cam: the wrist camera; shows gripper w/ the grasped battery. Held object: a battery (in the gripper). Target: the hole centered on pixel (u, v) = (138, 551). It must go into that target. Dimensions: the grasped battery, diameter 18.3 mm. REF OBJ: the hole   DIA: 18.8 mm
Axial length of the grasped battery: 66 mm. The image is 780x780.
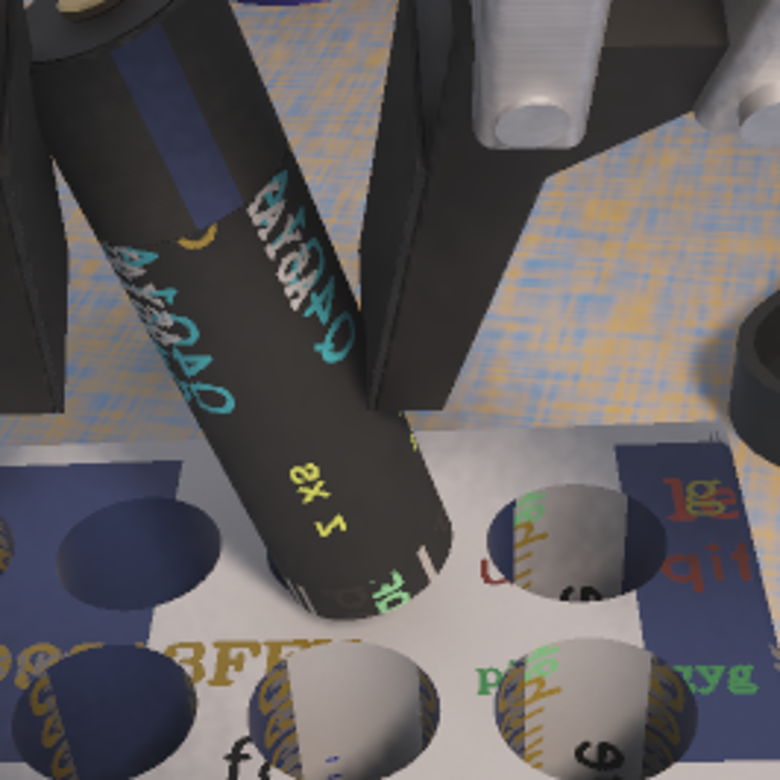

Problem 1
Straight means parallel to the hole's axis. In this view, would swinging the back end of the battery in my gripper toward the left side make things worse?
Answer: Yes

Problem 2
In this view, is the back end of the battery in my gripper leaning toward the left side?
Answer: Yes

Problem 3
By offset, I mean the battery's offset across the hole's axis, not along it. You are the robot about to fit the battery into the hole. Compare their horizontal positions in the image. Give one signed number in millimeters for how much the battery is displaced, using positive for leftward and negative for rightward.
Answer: -25 mm

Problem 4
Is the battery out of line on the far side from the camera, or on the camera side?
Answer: On the camera side, 10 mm.

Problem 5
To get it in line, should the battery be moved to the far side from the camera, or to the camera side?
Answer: To the far side from the camera, 10 mm.
